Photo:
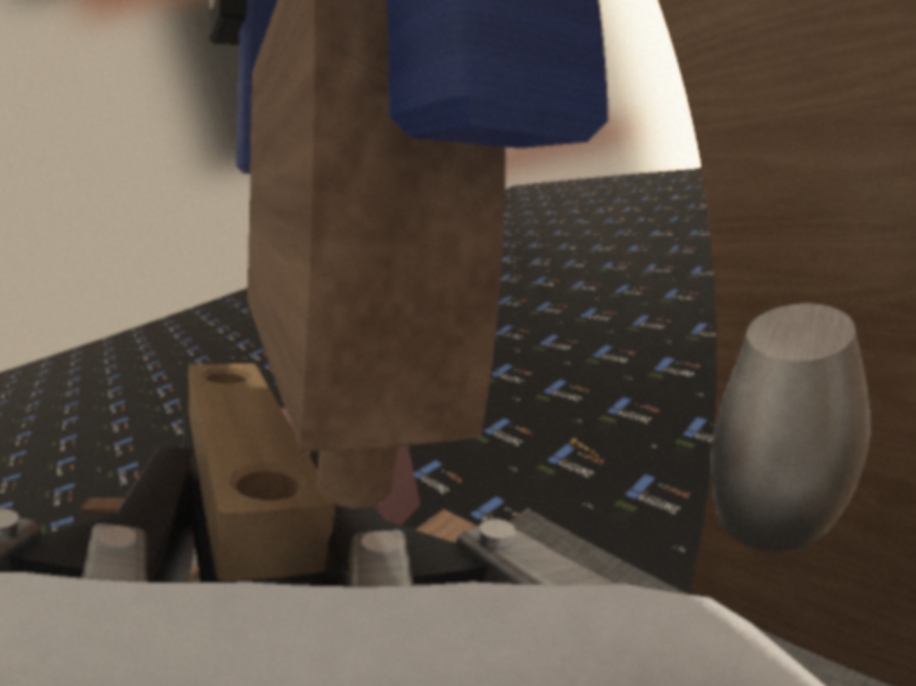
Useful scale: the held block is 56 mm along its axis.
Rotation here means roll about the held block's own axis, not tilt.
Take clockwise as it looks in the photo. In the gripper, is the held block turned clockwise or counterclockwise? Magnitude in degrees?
6° clockwise
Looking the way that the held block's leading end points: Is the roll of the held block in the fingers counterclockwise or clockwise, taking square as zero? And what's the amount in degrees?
6° clockwise
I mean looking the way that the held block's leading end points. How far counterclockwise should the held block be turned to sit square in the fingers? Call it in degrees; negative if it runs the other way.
6
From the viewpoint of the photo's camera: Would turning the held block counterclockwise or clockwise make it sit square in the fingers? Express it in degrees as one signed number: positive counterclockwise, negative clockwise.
6
